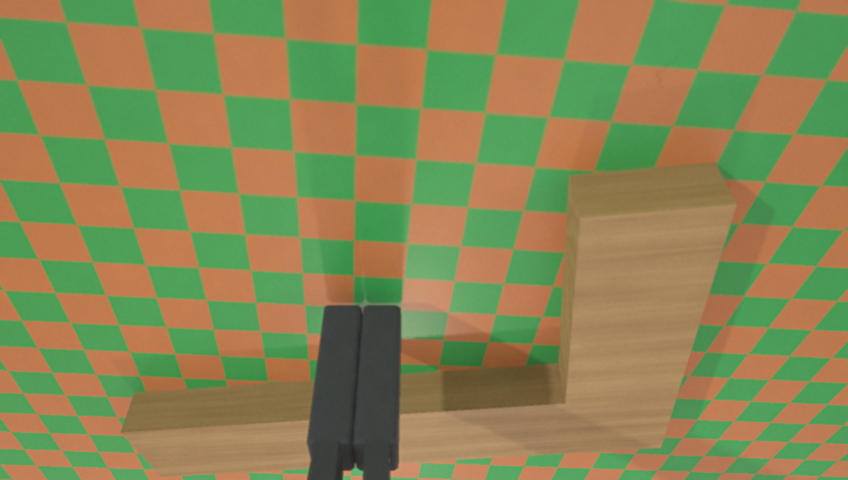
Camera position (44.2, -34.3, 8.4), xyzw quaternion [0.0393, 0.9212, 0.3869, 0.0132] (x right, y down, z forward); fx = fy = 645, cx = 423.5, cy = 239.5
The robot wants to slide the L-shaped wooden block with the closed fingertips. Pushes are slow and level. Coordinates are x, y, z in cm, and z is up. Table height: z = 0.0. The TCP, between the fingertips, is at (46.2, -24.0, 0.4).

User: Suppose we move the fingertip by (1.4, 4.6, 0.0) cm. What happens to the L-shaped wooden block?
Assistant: It slides, and turns counterclockwise by about 15° (seen from above).
